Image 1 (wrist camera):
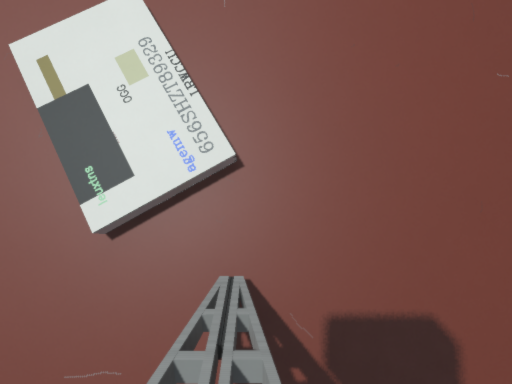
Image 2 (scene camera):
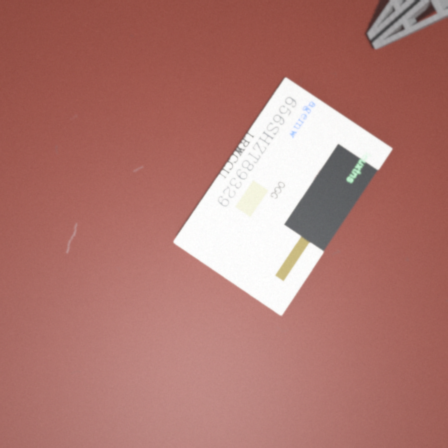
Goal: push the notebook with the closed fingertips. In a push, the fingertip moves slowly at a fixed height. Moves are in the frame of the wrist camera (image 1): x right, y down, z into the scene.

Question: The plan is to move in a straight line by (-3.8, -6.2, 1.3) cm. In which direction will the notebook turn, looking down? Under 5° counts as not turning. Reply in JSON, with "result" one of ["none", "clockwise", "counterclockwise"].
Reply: {"result": "none"}

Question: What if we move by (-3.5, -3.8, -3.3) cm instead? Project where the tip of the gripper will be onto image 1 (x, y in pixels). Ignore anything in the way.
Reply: (129, 213)

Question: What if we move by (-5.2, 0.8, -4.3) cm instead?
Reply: (66, 353)
